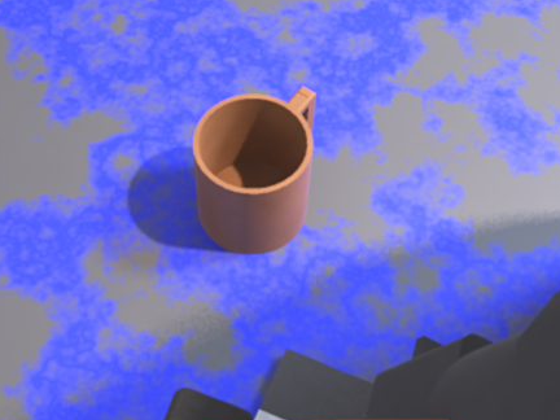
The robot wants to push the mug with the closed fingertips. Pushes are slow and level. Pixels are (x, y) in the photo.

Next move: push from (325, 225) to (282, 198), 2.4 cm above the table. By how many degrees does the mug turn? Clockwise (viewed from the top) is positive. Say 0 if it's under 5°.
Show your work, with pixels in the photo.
In the photo, it goes mostly left.
The center of mass is at (257, 174). Projected to the push's height, it's at (257, 183).
The push's line passes through the center of mass.
Pushing left, through the center of mass, slides it with almost no turn.
Answer: 0
